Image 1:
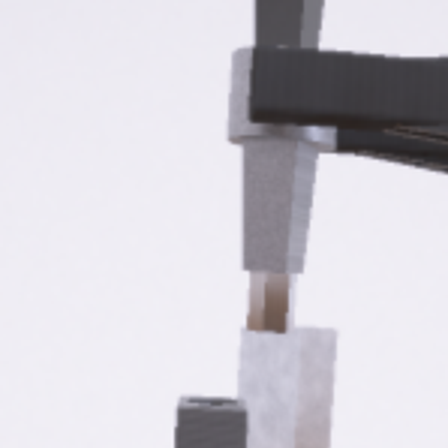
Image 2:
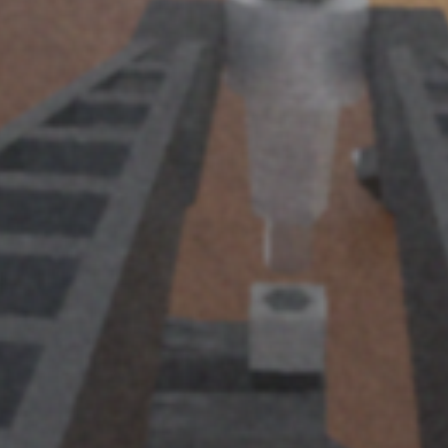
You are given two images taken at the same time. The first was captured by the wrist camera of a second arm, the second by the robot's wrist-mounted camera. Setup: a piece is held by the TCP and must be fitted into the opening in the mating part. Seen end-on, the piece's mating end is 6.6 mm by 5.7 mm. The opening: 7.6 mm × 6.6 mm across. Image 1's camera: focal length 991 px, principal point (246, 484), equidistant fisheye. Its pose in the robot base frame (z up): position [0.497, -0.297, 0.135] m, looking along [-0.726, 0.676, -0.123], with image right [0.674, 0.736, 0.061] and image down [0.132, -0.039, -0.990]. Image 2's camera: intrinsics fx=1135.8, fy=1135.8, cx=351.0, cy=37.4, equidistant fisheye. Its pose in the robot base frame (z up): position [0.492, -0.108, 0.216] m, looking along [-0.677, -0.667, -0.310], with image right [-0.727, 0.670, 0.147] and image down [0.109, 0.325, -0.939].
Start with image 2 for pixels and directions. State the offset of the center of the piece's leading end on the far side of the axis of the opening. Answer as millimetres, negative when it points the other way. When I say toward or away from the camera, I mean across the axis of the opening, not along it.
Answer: -7

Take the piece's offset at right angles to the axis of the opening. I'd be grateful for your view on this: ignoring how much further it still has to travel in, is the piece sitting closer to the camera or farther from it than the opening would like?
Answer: closer

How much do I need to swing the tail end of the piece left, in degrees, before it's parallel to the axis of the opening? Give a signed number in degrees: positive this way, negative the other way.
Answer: 0.0

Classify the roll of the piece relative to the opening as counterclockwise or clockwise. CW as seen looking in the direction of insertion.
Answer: Clockwise

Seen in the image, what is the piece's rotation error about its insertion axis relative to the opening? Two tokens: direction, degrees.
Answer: clockwise 21.2

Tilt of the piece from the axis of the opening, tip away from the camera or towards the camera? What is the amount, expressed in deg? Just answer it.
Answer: 0.0°
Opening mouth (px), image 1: (212, 401)
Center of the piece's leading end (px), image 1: (270, 331)
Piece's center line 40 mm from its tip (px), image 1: (287, 41)
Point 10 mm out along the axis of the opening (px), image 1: (216, 328)
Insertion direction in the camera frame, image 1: [-0.06, 0.97, 0.22]
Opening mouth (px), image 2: (288, 299)
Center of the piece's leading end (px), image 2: (288, 264)
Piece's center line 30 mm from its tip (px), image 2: (295, 52)
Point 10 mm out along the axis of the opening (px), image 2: (289, 238)
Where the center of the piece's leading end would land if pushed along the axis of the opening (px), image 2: (286, 326)
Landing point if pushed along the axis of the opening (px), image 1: (265, 404)

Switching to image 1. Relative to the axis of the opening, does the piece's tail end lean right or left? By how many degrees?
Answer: 0.0°
